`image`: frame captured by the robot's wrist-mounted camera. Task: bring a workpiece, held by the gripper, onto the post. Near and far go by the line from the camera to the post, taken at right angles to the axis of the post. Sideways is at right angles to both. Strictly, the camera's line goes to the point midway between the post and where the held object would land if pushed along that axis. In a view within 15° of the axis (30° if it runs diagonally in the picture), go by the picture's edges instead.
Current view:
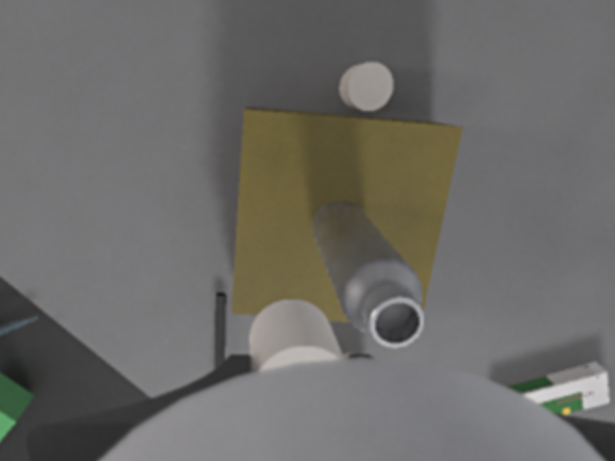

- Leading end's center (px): (290, 337)
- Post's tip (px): (397, 323)
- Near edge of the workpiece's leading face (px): (275, 302)
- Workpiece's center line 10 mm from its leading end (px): (294, 355)
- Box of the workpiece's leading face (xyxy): [249, 299, 331, 373]
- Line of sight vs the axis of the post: 27°
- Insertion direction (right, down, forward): [0.01, -0.40, 0.92]
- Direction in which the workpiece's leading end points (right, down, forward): [-0.02, -0.38, 0.93]
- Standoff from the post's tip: 15.2 mm
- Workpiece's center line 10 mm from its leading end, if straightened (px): (293, 356)
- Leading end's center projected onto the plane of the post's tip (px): (286, 312)

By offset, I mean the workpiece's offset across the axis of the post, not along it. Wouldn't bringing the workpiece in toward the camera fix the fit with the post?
No

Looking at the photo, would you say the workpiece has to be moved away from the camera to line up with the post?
Yes

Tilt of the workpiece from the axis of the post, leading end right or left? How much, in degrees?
Left, 2°
